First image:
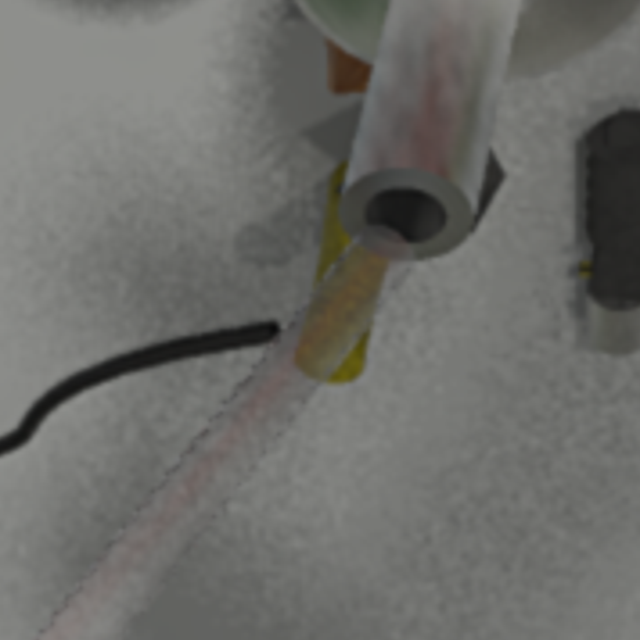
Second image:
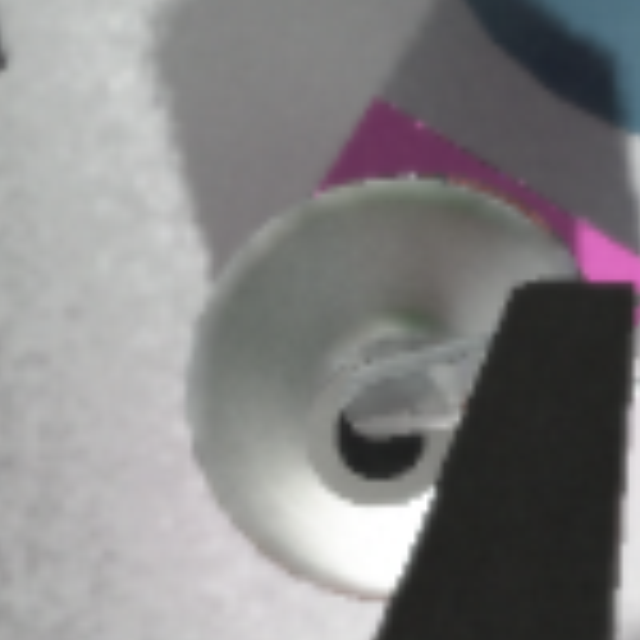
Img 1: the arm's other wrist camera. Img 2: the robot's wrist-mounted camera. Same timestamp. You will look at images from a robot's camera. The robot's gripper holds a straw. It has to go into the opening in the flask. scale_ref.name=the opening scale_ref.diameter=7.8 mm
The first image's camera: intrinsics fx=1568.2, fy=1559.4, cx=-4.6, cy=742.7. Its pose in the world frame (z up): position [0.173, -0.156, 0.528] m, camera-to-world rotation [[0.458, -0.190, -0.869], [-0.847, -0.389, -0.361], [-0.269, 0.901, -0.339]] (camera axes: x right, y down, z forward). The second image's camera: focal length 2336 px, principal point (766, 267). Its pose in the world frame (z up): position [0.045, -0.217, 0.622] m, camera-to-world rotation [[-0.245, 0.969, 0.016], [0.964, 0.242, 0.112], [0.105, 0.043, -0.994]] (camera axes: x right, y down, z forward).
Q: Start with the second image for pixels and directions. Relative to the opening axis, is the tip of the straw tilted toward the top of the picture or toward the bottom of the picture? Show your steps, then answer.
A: Tip at (378, 400)
20 mm back along its center line: (453, 384)
If it were straight, that would be at (362, 426)
The difference has a component of 39.5 px toward the top of the picture
At about 12.98 px/mm, that's 39.5 / 12.98 = 3.0 mm
Its back end leans asin(3.0 / 20) = 9° that way, so its tip points toward the bottom of the picture
Final answer: down
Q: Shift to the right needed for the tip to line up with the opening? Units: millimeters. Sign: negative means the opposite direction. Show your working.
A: Tip at (378, 400), opening at (380, 435)
Gap along the axis ≈ 1.8 mm
Pushed straight in, it lands at (379, 398)
Its miss has a component of 0.9 px to the left
Scale that way ≈ 11.82 px/mm
Offset = 0.9 / 11.82 = 0.1 mm
Final answer: 0.1
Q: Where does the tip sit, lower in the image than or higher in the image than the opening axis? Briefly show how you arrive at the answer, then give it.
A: Tip at (378, 400), opening at (380, 435)
Gap along the axis ≈ 1.8 mm
Pushed straight in, it lands at (379, 398)
Its miss has a component of 37.3 px toward the top of the picture
Scale that way ≈ 11.63 px/mm
Offset = 37.3 / 11.63 = 3.2 mm
Final answer: higher
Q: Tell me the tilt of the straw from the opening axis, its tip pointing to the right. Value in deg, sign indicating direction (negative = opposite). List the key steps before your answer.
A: Tip at (378, 400)
20 mm back along its center line: (453, 384)
If it were straight, that would be at (362, 426)
The difference has a component of 90.0 px to the right
At about 13.17 px/mm, that's 90.0 / 13.17 = 6.8 mm
Its back end leans asin(6.8 / 20) = 20° that way, so its tip points to the left
Final answer: -20
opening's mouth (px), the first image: (405, 216)
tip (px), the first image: (386, 250)
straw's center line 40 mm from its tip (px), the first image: (147, 552)
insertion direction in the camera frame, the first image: [0.27, -0.90, 0.34]
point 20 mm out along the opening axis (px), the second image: (365, 465)
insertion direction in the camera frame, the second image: [-0.10, -0.04, 0.99]
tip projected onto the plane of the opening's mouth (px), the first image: (390, 235)
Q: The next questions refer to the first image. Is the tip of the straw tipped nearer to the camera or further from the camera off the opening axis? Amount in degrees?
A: nearer, 2 degrees
